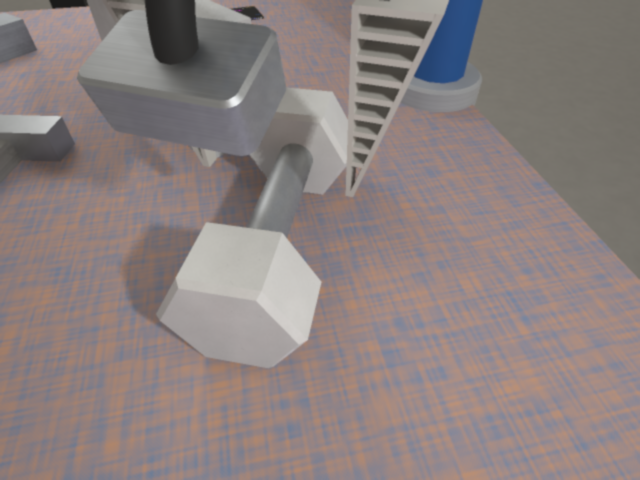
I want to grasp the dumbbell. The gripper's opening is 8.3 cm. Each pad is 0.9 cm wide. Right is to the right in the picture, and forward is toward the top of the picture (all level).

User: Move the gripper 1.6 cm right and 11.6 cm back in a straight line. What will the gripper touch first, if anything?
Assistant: The dumbbell
